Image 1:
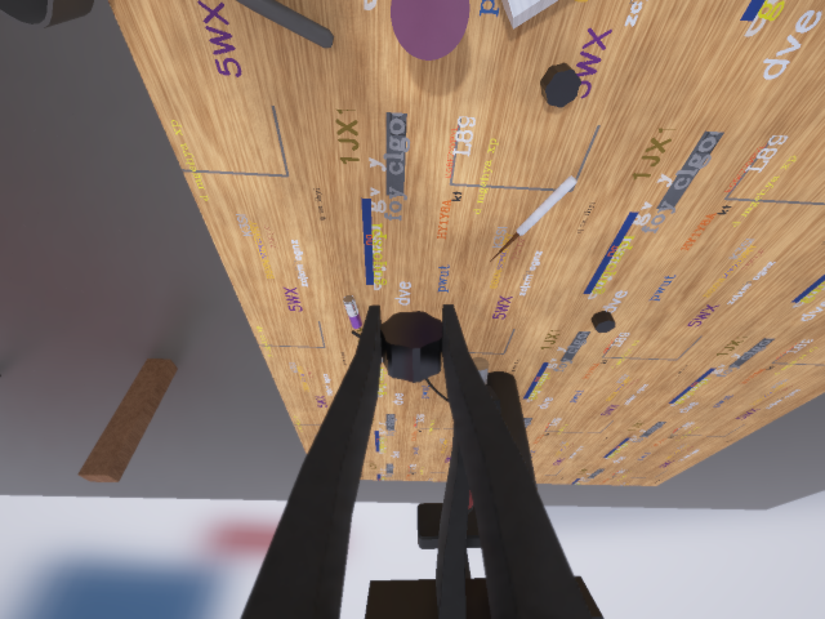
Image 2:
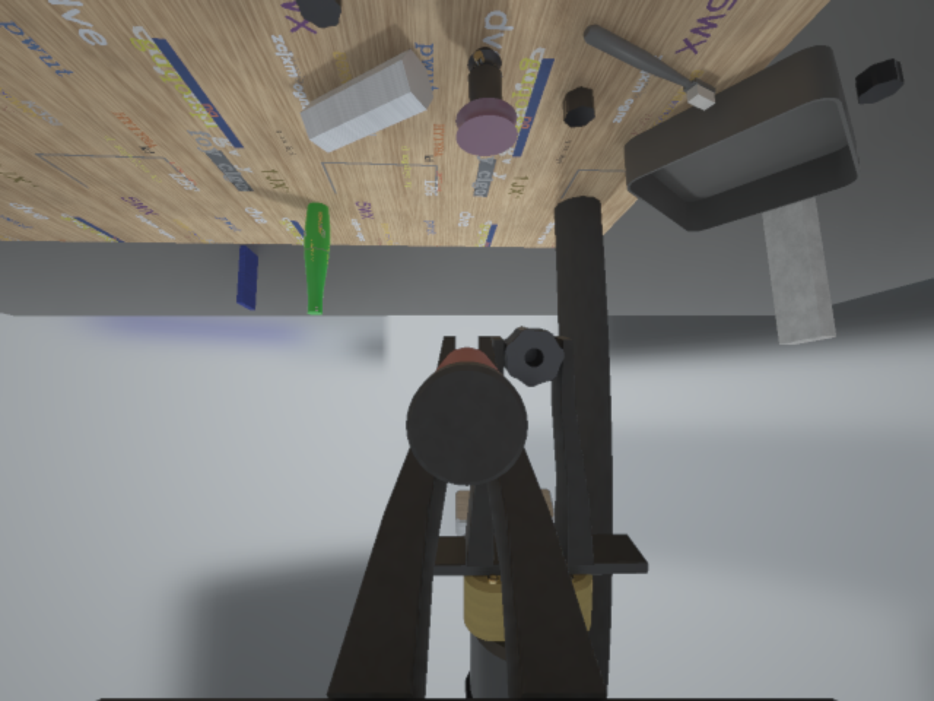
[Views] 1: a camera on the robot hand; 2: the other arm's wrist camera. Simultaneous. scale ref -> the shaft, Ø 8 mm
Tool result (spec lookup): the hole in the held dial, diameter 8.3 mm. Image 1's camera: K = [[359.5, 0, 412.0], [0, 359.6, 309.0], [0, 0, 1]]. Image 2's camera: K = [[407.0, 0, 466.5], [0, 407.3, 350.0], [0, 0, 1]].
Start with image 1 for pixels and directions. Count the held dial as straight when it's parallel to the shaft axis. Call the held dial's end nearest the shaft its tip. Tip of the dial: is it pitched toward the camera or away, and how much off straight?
Toward, 4°

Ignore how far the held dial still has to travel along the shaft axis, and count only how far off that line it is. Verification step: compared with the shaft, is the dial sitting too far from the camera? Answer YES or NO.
NO

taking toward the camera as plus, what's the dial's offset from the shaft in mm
+3.9 mm

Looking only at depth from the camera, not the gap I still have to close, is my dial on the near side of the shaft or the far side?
It's on the near side.

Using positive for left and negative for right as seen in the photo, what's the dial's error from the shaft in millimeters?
+28.2 mm

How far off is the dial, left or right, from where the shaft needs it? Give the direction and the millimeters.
28.2 mm left

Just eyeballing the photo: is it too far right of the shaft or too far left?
It's too far left.
